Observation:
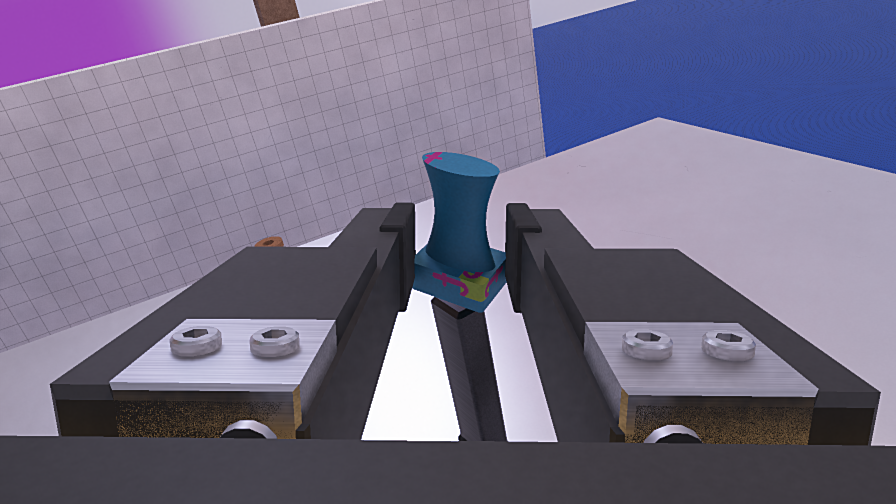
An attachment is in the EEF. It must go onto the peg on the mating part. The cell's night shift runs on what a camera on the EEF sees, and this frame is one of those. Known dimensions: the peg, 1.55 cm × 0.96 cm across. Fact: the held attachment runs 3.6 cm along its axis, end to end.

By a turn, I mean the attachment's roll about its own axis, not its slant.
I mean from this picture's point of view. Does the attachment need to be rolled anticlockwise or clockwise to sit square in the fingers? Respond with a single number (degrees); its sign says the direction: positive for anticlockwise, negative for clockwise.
28
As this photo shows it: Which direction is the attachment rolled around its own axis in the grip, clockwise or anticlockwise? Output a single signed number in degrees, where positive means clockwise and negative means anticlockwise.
28
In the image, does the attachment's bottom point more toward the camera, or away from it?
away
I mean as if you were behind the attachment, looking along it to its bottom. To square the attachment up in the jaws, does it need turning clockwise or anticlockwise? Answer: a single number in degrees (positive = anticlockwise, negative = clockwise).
28
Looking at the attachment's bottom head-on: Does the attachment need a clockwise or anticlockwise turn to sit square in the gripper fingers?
clockwise
